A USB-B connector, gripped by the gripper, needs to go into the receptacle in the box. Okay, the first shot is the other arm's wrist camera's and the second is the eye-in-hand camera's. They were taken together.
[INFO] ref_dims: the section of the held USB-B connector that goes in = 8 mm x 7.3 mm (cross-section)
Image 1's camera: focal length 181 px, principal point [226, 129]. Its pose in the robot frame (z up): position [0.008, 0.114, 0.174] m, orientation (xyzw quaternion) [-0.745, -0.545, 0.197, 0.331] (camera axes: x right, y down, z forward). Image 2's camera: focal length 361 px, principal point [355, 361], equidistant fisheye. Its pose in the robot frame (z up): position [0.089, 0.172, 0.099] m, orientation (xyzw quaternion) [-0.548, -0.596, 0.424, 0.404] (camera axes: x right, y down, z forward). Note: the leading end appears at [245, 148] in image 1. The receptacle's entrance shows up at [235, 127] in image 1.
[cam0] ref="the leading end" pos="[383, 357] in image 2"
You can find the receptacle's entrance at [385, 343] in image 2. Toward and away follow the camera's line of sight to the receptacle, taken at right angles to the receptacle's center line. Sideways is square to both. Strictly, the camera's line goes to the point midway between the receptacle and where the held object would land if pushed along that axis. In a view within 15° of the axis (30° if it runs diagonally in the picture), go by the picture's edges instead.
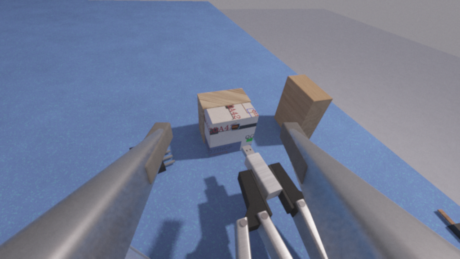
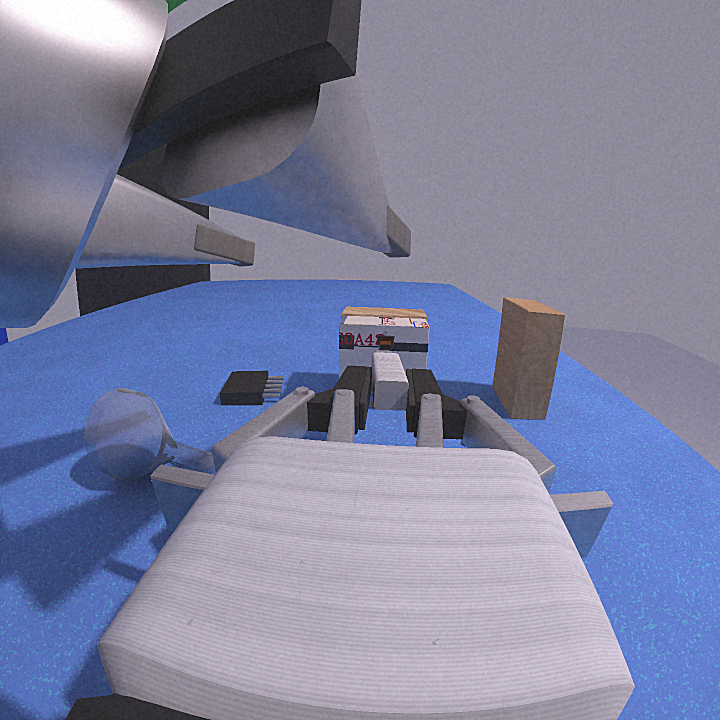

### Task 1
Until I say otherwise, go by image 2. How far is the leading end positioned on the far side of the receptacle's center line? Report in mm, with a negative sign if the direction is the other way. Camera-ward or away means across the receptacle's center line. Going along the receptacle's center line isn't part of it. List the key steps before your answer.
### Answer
Image 2: leading end at [383, 357], receptacle at [385, 343]
Image 1: leading end at [245, 148], receptacle at [235, 127]
Let g be the gap along the axis, d the offset away from image 2's camera, and s the offset to the right in image 2
s ≈ -1.2 mm
In image 2 it looks 7.1 mm out along the axis: 0.26 g + 0.96 d + 0.01 s = 7.1
In image 1 it looks 21.4 mm out along the axis: 0.76 g + 0.59 d + 0.26 s = 21.4
Solving: g = 28.9 mm, d = -0.4 mm
=> -0.4
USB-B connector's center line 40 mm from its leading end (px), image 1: [267, 185]
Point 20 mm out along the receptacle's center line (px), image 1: [242, 141]
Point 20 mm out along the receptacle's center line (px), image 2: [385, 353]
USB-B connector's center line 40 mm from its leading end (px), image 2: [389, 387]
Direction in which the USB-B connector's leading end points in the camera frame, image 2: [0.01, -0.31, 0.95]
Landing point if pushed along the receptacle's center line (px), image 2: [383, 342]
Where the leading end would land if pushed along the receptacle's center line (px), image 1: [234, 127]

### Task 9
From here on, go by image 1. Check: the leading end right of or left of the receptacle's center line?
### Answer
Left

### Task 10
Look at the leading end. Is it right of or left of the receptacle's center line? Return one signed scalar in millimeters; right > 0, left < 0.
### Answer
-0.9
